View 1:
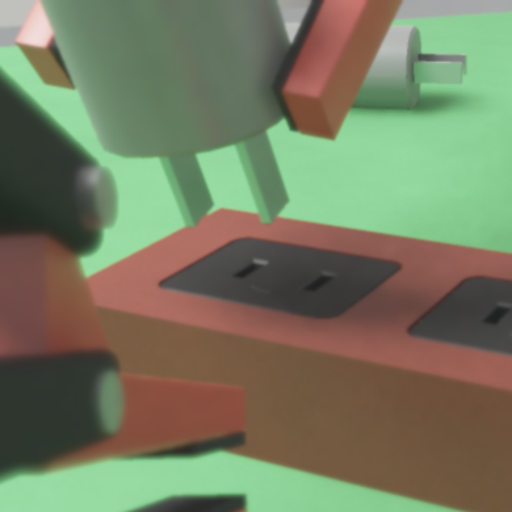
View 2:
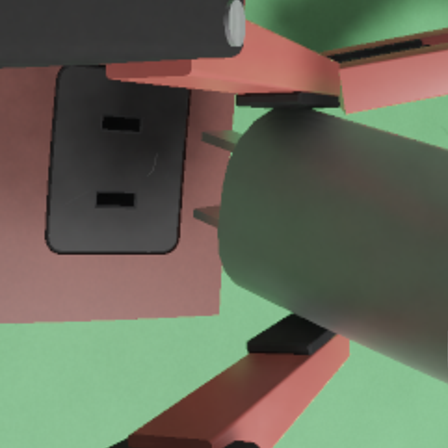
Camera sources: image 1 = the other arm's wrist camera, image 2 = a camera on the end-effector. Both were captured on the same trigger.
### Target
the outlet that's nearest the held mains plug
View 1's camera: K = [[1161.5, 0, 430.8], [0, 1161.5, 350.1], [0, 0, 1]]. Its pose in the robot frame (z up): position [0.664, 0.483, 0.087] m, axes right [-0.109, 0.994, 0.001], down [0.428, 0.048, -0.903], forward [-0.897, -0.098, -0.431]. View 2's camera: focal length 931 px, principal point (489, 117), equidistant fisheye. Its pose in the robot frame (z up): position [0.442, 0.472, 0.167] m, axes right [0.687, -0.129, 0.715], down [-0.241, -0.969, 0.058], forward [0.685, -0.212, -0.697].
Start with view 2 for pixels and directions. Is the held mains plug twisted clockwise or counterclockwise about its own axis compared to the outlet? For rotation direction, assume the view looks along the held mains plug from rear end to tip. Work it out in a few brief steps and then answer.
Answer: Across its tip, its midline runs from (206, 214) to (215, 130)
Matched to the outlet, that would run from (203, 214) to (217, 130)
So it's rolled about 4° counterclockwise
=> Counterclockwise
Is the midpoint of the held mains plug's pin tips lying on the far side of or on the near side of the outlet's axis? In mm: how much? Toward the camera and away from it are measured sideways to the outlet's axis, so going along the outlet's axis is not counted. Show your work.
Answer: View 2: tip at (210, 172), outlet at (119, 161)
View 1: tip at (238, 216), outlet at (282, 274)
Let g be the gap along the axis, d the offset away from view 2's camera, and s the offset downward in view 2
s ≈ -1.7 mm
In view 2 it looks 15.0 mm out along the axis: 0.4 g + 0.92 d + 0.01 s = 15.0
In view 1 it looks 8.7 mm out along the axis: 0.93 g - 0.28 d + 0.24 s = 8.7
Solving: g = 13.0 mm, d = 10.7 mm
=> 10.7 mm to the far side
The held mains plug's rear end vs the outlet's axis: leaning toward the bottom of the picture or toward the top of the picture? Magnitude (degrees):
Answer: 6° down
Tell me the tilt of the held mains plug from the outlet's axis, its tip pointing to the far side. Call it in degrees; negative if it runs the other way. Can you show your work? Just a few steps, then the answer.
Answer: If it were straight, the held mains plug would be seen about 29° from end-on
It's seen about 44° from end-on
Its rear end leans 44 - 29 = 15° to the far side, so its tip points to the near side
=> -15
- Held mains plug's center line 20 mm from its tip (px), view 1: (191, 86)
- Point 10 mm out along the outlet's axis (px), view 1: (279, 213)
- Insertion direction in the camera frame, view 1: [0.00, 0.90, 0.43]
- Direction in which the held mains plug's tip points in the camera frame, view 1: [0.23, 0.81, 0.54]
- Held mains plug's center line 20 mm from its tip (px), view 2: (297, 207)
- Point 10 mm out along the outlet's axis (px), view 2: (143, 168)
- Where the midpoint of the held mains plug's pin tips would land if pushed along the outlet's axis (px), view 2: (175, 165)
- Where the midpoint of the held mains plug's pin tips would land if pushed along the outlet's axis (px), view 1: (244, 299)
